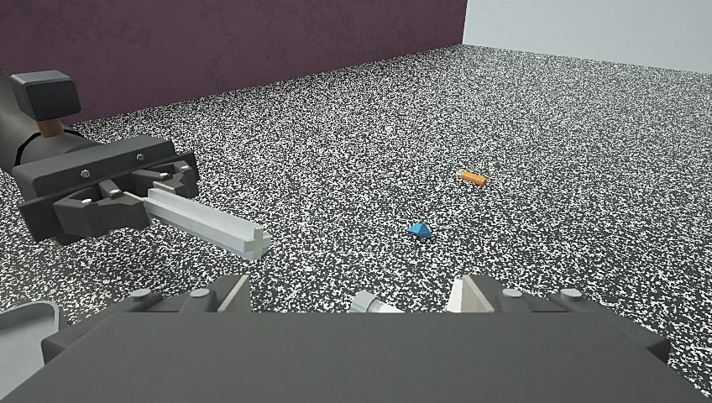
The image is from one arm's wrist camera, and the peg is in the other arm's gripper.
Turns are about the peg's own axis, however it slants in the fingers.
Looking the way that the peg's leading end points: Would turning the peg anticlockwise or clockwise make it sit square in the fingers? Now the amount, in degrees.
clockwise, 19 deg
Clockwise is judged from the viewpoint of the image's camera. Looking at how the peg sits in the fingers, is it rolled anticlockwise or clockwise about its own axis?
clockwise
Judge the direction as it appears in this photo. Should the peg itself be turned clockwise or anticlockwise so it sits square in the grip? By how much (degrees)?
anticlockwise, 19 deg
